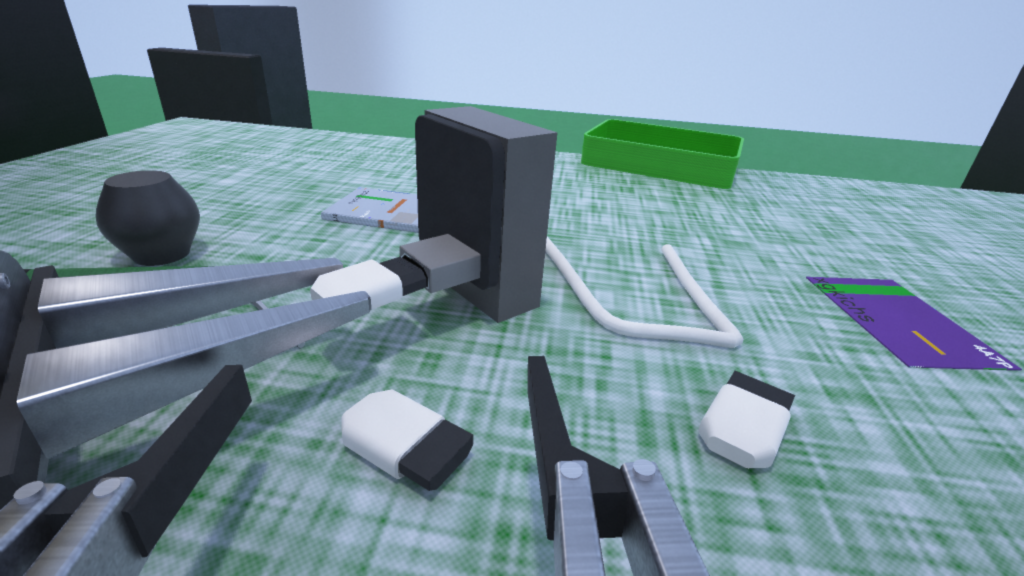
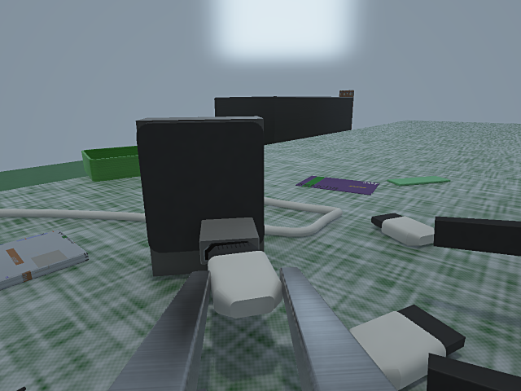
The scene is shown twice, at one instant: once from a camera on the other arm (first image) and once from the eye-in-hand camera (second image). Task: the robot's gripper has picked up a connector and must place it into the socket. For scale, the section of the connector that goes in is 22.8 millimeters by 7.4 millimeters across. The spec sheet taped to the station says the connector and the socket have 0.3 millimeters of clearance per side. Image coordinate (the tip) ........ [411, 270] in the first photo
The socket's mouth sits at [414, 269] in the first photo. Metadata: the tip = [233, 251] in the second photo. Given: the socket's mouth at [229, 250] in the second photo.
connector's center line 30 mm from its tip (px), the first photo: [349, 291]
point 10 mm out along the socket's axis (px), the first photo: [394, 274]
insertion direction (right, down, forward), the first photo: [0.78, -0.27, 0.56]
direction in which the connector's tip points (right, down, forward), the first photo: [0.72, -0.31, 0.63]
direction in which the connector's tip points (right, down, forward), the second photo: [-0.23, -0.26, 0.94]
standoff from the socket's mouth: 2.4 mm
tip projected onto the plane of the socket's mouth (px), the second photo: [232, 249]
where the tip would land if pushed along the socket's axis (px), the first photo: [415, 268]
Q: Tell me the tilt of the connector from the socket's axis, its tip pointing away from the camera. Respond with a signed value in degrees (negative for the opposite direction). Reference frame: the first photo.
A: 5
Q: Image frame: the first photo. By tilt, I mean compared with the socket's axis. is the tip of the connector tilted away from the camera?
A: yes
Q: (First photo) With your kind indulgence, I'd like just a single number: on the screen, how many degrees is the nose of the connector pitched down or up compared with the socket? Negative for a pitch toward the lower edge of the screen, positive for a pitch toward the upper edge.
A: +3°
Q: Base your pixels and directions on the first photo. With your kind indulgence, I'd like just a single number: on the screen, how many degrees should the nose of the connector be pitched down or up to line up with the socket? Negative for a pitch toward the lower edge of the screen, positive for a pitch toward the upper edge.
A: -3°
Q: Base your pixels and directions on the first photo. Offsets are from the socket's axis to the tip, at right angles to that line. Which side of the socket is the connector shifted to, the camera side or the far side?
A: The camera side, 1.6 mm.
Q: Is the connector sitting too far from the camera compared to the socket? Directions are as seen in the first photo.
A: No
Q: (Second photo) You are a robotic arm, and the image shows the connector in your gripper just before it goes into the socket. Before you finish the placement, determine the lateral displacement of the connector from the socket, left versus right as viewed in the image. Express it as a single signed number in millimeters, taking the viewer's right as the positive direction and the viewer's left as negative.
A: +1.4 mm
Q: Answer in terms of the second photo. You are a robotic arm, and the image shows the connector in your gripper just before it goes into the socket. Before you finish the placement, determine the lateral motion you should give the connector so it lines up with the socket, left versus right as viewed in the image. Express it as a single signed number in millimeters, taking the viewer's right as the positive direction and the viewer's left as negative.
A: -1.4 mm
